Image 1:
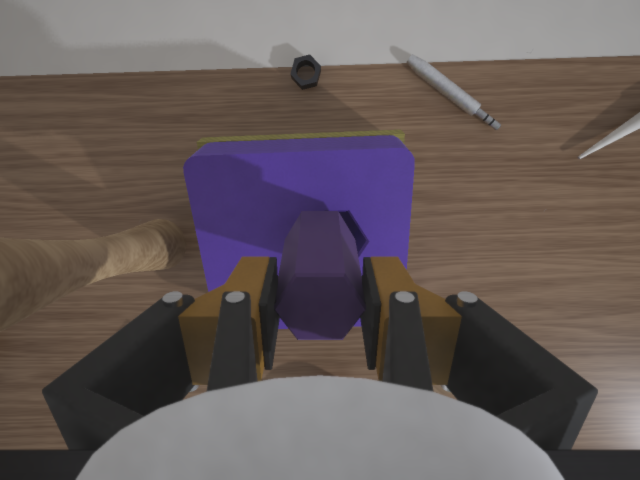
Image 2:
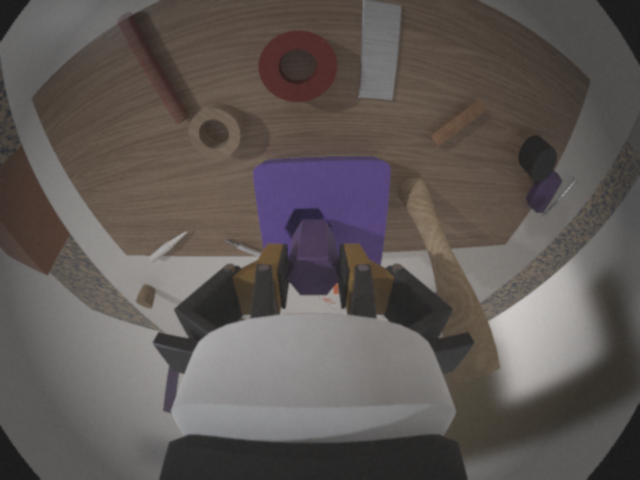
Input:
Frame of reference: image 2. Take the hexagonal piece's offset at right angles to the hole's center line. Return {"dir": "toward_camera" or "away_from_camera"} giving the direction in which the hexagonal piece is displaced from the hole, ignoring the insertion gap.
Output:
{"dir": "away_from_camera"}
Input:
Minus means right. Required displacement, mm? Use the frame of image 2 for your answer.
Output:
3.8 mm
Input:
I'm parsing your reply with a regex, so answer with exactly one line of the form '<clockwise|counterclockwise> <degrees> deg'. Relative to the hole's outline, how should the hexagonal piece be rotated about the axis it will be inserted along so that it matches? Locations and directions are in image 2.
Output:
counterclockwise 2 deg
